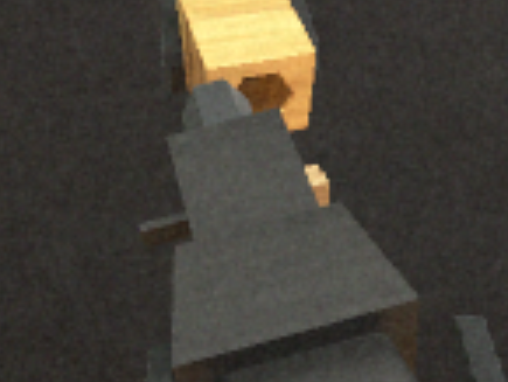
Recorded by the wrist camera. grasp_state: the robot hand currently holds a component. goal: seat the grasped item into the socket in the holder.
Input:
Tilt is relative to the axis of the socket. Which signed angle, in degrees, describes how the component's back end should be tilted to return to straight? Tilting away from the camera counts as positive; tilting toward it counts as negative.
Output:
+3°
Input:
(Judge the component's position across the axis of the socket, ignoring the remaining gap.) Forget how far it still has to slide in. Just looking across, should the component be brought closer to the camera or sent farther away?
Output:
farther away
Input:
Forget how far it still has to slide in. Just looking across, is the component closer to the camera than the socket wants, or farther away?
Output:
closer
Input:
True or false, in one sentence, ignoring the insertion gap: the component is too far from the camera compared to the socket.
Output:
False, it is not too far from the camera.
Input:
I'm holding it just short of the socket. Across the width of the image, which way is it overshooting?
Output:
To the left.
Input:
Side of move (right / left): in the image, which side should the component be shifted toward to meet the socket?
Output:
Right
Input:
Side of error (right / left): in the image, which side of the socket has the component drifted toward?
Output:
Left
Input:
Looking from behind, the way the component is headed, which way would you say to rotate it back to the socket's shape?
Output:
Clockwise.
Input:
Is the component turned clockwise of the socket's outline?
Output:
No.
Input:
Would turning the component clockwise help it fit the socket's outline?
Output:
Yes.
